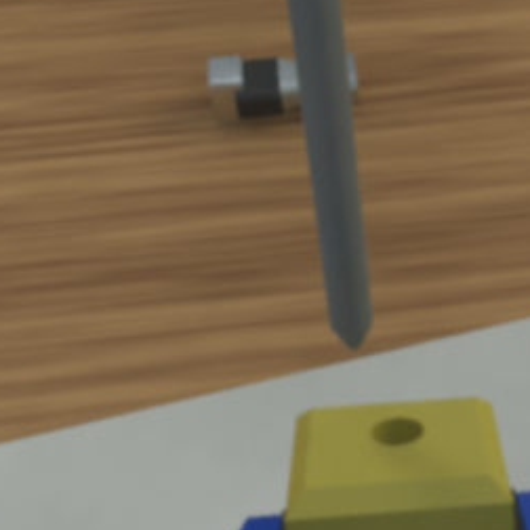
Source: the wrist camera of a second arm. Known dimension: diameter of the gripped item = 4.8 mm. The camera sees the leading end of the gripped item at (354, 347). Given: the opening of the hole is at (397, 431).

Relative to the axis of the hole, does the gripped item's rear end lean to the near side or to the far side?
near side

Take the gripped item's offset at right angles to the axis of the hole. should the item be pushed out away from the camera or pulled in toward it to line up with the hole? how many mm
pulled in toward the camera, 1.9 mm

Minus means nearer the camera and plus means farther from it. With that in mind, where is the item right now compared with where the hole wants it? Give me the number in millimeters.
+1.9 mm

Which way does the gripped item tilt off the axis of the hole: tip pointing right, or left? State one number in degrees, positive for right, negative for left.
0

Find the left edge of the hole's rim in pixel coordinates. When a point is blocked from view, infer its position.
(370, 433)

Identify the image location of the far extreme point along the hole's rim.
(395, 417)

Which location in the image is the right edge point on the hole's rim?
(424, 428)

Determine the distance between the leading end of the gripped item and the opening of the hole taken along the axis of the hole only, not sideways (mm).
10.2 mm

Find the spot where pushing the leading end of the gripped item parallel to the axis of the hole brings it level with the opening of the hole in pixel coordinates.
(362, 426)
